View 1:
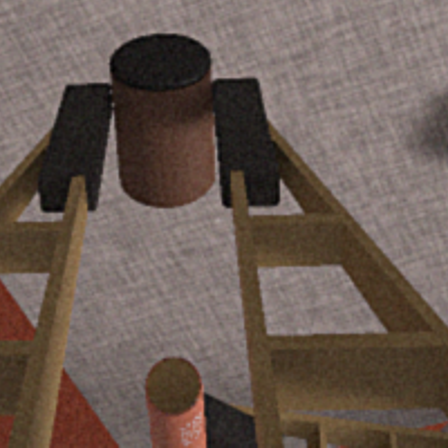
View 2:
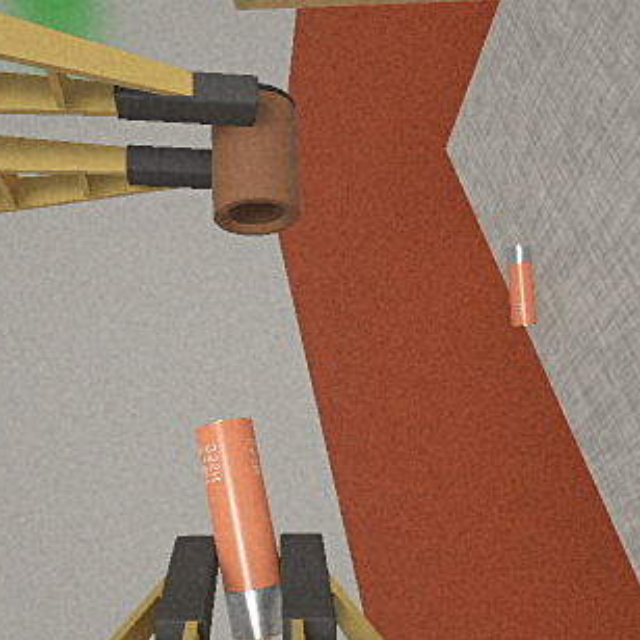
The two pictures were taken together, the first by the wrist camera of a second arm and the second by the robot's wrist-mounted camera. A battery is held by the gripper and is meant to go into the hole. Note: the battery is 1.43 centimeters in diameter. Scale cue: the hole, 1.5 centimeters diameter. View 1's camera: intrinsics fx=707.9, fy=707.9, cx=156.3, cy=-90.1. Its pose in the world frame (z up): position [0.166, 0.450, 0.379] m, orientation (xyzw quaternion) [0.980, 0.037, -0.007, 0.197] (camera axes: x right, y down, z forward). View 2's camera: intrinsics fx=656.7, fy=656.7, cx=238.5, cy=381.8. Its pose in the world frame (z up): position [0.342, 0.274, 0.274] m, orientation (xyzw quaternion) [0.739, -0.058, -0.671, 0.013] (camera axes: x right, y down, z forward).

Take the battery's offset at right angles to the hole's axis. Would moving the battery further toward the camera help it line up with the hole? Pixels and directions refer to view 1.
No

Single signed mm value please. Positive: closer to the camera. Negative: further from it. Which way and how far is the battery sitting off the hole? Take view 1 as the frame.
9.6

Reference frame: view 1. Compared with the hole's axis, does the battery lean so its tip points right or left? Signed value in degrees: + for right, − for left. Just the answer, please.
-1

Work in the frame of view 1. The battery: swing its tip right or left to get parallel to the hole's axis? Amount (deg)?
right, 1°

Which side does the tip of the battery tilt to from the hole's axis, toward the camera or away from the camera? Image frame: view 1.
toward
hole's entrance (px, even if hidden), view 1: (167, 175)
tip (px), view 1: (173, 384)
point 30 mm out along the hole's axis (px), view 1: (173, 276)
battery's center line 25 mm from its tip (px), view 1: (178, 440)
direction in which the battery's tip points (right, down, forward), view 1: [-0.07, -0.89, -0.45]
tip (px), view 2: (223, 424)
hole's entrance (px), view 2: (256, 218)
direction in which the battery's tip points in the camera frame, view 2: [-0.19, -0.96, 0.19]
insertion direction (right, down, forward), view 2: [-0.02, -0.98, 0.20]
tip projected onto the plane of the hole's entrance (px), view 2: (219, 220)
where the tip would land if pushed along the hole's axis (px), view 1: (161, 204)

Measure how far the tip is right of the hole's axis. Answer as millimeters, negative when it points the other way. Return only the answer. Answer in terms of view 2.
-9.8

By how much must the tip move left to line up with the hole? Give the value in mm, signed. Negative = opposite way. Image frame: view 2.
-9.8
